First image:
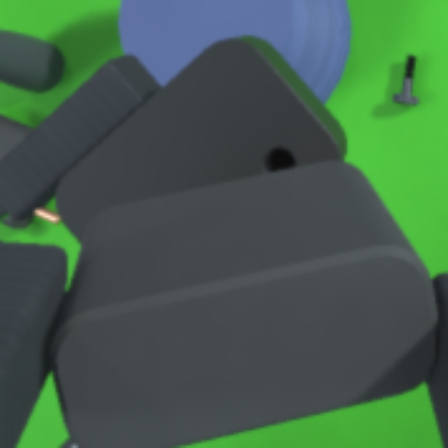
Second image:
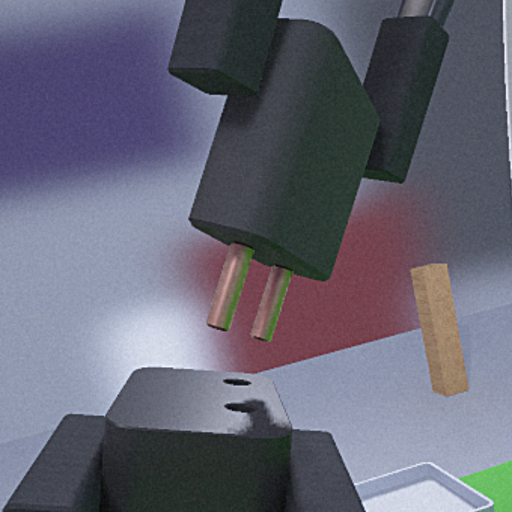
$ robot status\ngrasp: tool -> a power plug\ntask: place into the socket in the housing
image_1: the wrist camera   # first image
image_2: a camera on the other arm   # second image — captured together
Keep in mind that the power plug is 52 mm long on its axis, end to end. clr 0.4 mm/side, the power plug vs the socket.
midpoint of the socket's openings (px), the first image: [235, 202]
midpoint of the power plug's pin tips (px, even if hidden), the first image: [228, 205]
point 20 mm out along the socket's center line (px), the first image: [210, 229]
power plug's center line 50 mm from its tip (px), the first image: [250, 349]
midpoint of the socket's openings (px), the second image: [238, 393]
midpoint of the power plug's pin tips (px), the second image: [240, 334]
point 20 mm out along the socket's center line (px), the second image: [248, 288]
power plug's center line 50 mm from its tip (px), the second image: [319, 83]
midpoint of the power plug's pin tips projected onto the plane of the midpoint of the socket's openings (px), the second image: [235, 391]
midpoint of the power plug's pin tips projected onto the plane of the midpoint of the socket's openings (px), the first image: [241, 192]
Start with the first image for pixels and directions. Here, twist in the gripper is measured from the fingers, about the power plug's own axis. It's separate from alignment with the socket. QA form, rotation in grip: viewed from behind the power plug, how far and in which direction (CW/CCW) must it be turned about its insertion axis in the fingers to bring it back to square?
15.3° CW
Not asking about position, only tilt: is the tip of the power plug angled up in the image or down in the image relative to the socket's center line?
up
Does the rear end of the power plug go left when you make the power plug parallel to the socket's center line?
yes
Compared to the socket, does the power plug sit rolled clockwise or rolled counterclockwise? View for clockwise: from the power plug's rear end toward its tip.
clockwise
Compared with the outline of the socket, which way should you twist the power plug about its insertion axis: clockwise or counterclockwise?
Twist it counterclockwise.
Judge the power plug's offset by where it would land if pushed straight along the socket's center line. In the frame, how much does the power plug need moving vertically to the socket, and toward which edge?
2 mm, toward the bottom edge
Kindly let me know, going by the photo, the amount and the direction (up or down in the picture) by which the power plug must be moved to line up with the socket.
Down, 2 mm
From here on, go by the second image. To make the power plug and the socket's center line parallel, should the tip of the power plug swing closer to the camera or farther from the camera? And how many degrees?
farther, 6.9°
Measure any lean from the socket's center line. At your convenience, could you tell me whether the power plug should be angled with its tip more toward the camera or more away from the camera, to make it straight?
Away
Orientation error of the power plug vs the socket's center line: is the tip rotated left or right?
left
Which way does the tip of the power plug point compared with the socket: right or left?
Left
